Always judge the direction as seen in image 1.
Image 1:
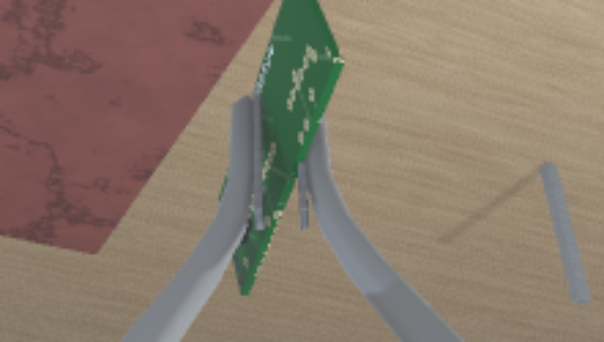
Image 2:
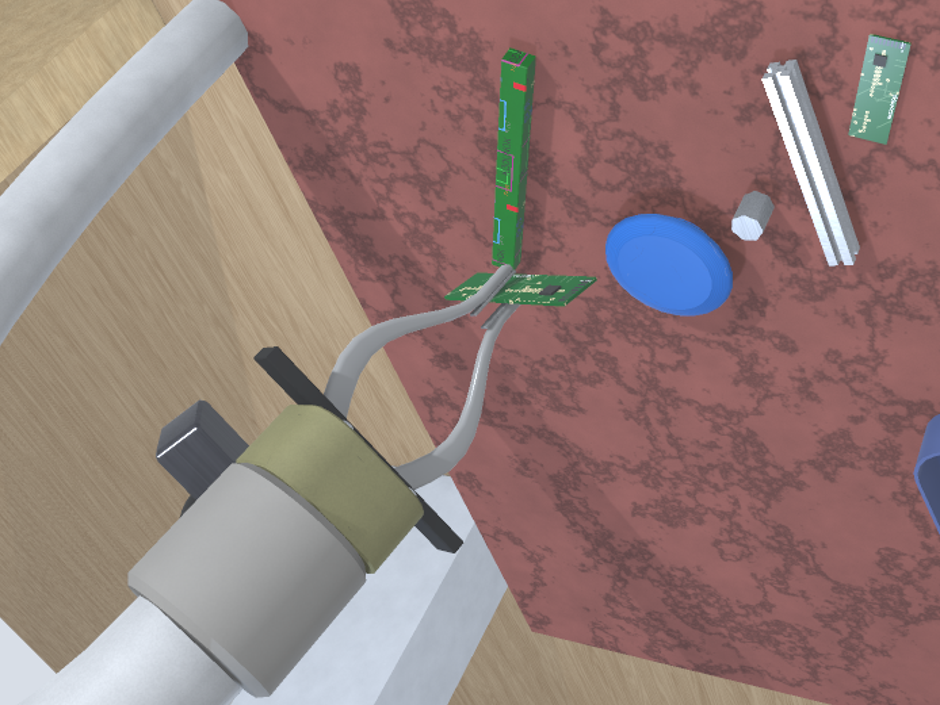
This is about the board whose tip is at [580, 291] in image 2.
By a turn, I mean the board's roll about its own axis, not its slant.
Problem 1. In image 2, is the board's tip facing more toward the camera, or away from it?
toward

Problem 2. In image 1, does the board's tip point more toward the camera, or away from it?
away

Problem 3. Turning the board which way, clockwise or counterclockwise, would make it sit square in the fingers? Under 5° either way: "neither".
clockwise
